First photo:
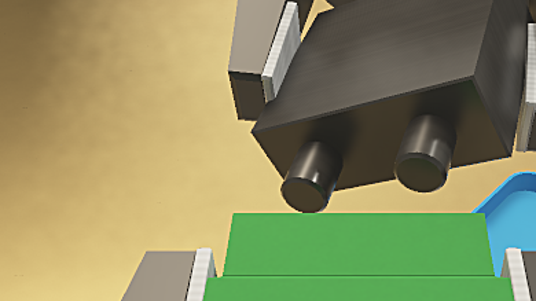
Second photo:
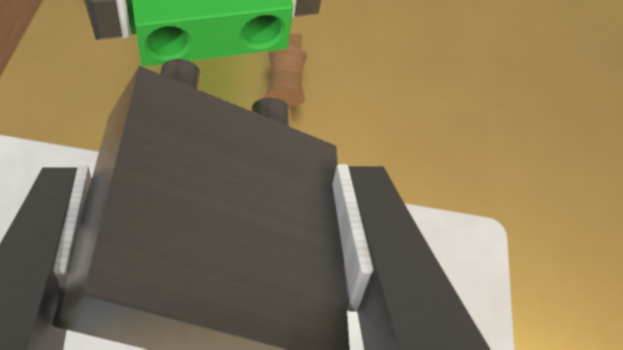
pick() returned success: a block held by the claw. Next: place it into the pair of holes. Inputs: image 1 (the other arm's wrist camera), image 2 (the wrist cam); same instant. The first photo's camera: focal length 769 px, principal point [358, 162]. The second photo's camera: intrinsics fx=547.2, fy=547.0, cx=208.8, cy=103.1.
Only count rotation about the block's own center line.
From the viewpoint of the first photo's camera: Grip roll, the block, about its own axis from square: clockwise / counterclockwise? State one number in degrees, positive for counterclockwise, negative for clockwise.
27
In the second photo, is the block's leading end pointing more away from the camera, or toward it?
away
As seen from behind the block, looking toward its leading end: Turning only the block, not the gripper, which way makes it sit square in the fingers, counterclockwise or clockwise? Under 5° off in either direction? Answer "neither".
counterclockwise
